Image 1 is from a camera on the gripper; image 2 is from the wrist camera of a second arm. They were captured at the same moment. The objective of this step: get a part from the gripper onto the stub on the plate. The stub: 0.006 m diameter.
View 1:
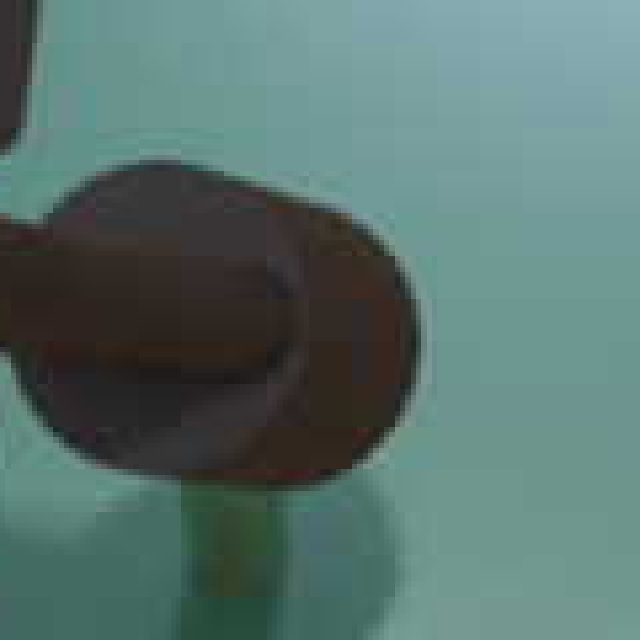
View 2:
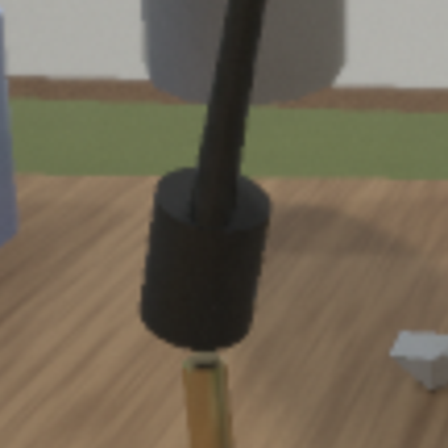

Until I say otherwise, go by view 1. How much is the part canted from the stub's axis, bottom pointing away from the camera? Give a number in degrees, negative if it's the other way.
10
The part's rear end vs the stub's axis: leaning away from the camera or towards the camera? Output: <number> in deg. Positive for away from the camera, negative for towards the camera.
-10
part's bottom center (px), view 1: (278, 345)
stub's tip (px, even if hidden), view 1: (220, 379)
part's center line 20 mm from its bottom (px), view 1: (141, 314)
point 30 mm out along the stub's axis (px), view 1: (203, 207)
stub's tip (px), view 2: (203, 357)
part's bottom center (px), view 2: (195, 318)
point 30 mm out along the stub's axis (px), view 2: (186, 128)
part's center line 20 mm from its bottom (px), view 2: (215, 186)
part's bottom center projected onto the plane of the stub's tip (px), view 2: (197, 349)
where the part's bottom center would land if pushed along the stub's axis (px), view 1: (279, 368)
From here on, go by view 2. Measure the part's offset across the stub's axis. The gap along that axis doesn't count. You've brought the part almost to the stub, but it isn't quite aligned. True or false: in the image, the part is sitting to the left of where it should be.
True
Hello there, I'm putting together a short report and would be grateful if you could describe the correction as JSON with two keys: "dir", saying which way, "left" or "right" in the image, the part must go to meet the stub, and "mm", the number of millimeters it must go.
{"dir": "right", "mm": 0.7}
